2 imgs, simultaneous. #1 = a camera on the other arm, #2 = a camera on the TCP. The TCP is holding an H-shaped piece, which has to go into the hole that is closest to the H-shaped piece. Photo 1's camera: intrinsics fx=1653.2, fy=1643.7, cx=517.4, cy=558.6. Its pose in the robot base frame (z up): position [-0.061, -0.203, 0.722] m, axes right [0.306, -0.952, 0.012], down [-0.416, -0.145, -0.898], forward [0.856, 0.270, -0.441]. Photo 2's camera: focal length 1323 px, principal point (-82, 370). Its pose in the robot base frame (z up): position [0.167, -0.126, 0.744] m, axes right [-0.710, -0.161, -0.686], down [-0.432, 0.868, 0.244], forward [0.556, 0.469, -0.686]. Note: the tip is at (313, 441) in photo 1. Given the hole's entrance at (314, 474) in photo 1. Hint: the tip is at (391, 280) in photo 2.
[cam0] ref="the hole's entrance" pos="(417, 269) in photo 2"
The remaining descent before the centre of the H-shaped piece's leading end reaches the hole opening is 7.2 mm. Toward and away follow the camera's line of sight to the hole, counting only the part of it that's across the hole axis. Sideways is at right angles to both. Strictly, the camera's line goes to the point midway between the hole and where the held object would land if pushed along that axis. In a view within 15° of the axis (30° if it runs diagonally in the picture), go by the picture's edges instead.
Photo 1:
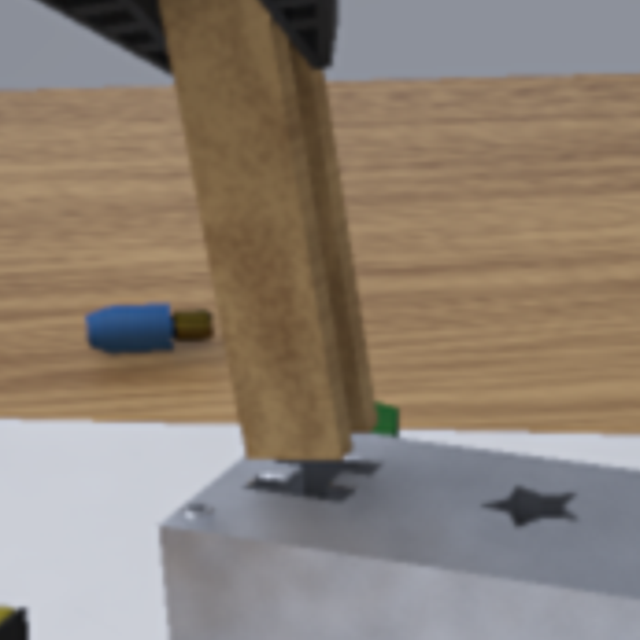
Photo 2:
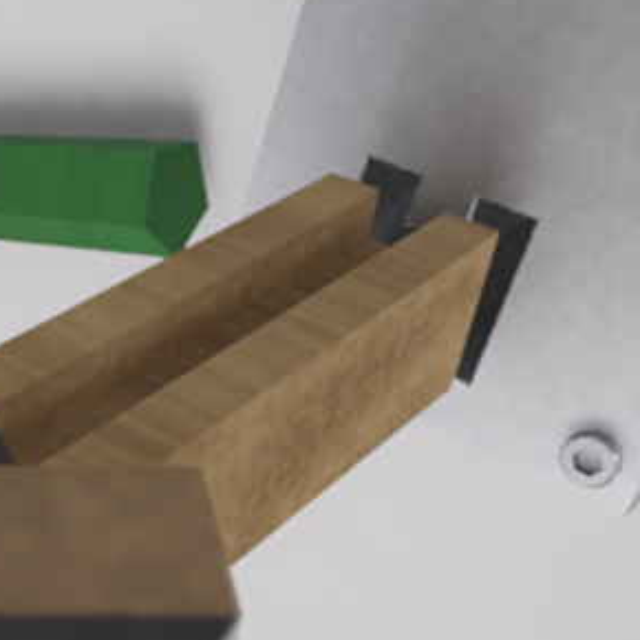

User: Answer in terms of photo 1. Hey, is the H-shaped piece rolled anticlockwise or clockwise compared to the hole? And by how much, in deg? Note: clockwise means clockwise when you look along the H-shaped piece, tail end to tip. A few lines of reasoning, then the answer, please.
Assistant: Across its tip, its midline runs from (267, 442) to (360, 441)
Matched to the hole, that would run from (267, 441) to (359, 442)
So it's rolled about 2° anticlockwise
Answer: anticlockwise, 2°

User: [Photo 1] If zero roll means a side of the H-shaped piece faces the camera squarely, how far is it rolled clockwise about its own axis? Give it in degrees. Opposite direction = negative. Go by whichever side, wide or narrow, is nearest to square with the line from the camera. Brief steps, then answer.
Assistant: Across its tip, its midline runs from (267, 442) to (360, 441)
Square to the camera, that would run from (262, 449) to (363, 433)
So it's rolled about 25° clockwise
Answer: 25

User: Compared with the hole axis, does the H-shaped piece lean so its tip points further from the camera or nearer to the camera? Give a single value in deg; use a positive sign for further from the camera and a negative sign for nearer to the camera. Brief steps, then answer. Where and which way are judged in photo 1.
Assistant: If it were straight, the H-shaped piece would be seen about 68° from end-on
It's seen about 71° from end-on
Its tail end leans 71 - 68 = 3° further from the camera, so its tip points nearer to the camera
Answer: -3

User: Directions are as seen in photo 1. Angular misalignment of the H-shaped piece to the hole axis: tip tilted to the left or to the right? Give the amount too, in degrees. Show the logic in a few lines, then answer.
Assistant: Tip at (313, 441)
50 mm back along its center line: (270, 192)
If it were straight, that would be at (302, 193)
The difference has a component of 31.2 px to the left
At about 5.41 px/mm, that's 31.2 / 5.41 = 5.8 mm
Its tail end leans asin(5.8 / 50) = 7° that way, so its tip points to the right
Answer: right, 7°
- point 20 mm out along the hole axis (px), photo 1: (310, 381)
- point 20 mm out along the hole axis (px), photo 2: (340, 304)
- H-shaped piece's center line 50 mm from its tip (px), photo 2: (135, 447)
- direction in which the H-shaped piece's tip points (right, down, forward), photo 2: [0.70, -0.35, 0.63]
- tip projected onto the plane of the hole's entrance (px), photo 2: (417, 268)
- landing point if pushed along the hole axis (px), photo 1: (314, 474)
